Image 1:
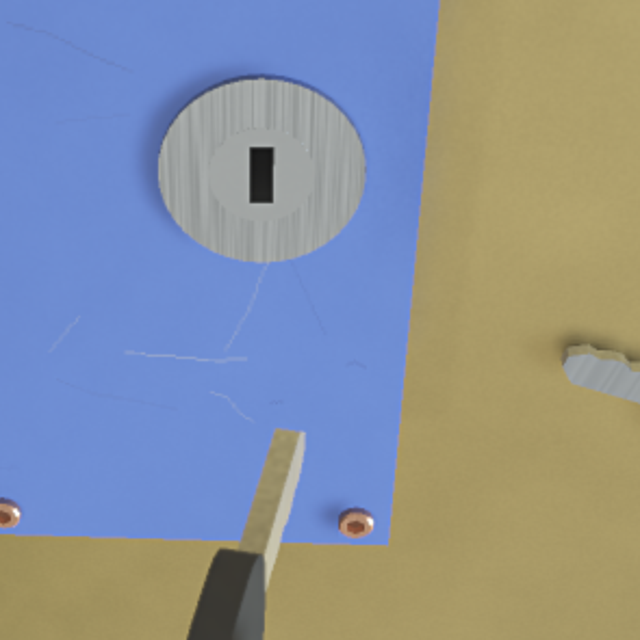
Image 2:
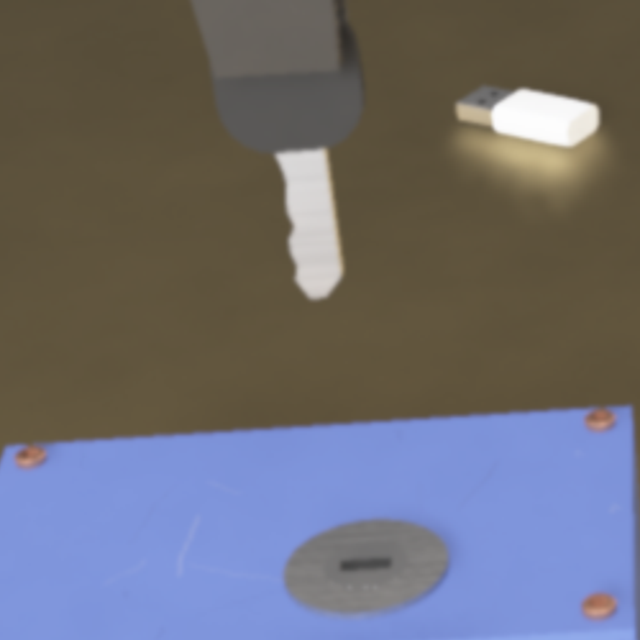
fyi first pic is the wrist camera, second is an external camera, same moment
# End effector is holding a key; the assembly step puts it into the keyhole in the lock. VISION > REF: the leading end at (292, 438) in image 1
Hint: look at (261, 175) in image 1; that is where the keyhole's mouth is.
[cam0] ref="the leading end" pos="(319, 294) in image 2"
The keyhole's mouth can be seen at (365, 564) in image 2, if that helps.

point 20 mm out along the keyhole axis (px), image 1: (255, 263)
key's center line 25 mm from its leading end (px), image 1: (240, 615)
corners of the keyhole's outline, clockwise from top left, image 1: (249, 146), (274, 146), (273, 203), (249, 203)
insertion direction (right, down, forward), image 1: [0.07, -0.70, 0.71]
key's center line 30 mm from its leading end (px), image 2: (290, 96)
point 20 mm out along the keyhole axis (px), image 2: (349, 459)
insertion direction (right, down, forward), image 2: [0.06, 0.84, 0.54]
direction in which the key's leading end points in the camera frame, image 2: [0.08, 0.92, 0.39]
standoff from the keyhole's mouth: 52.0 mm
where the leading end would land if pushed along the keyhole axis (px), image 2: (364, 582)
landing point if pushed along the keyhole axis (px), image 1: (300, 174)
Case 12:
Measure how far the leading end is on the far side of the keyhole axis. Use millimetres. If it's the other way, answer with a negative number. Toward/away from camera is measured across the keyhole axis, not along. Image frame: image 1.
-0.3
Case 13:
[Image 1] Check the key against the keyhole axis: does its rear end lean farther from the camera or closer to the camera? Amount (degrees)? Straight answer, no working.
farther, 1 degree
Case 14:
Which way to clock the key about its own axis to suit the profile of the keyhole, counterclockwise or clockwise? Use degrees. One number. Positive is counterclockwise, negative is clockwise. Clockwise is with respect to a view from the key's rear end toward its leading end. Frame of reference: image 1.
0
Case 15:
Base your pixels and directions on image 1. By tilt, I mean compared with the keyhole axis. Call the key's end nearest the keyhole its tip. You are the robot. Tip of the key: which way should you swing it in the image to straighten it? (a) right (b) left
b
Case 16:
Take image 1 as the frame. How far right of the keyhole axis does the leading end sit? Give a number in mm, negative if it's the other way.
5.0
